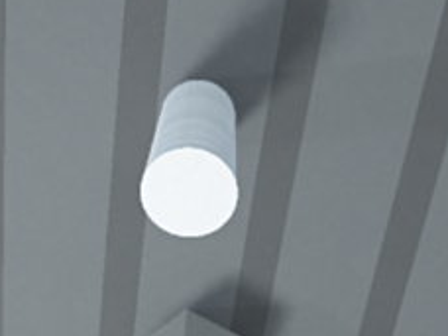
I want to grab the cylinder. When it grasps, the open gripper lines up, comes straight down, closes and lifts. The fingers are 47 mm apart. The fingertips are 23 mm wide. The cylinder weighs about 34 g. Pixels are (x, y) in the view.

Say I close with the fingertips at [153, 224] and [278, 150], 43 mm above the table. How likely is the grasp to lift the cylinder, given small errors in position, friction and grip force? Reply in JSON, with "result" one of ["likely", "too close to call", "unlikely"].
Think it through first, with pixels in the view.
Way in: clear.
The fingers overlap it by 28 mm from their tips.
Width at the pads: 24 mm
Once gripped, the pads press on it about 5° from head-on.
Weight: about 34 g
Center of mass: [194, 149], 8 mm horizontally from the middle of where it's gripped
The pads can hold that.
Answer: {"result": "likely"}
